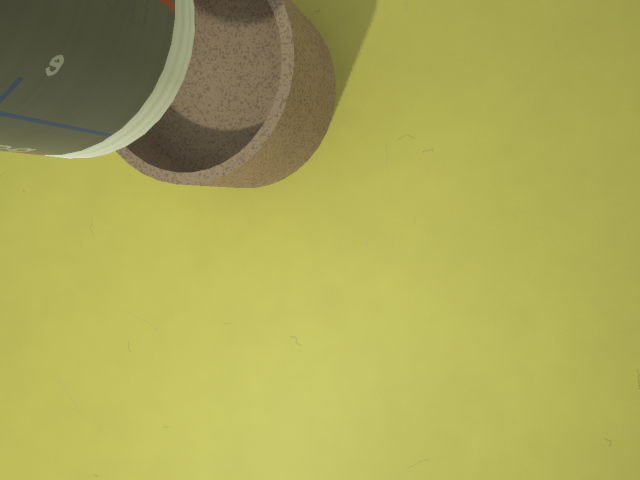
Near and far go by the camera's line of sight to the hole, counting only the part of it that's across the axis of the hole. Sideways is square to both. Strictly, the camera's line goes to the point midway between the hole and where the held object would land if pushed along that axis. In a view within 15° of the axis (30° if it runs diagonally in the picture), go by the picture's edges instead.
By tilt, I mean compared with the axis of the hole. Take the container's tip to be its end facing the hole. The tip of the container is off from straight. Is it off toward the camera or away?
away
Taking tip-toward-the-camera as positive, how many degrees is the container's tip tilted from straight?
-6 degrees
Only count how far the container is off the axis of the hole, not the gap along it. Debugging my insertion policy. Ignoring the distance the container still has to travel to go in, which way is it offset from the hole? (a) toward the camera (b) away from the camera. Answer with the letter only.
b
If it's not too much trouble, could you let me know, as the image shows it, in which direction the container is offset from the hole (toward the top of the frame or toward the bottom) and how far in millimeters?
Toward the bottom of the frame, 2.6 mm
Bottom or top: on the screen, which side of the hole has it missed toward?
bottom
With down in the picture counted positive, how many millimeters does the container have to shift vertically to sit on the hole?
-2.6 mm
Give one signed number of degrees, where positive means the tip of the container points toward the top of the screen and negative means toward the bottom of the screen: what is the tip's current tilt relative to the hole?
-2
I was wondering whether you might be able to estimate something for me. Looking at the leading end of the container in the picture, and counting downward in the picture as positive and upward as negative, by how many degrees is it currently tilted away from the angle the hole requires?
+2°
